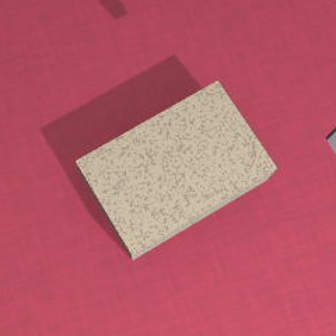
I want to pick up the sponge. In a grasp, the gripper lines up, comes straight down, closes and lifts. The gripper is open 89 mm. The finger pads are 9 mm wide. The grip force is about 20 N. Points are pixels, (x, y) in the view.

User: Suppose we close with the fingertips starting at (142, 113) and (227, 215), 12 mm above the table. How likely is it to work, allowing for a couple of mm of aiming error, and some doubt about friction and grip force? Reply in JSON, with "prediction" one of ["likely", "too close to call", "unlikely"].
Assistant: {"prediction": "likely"}
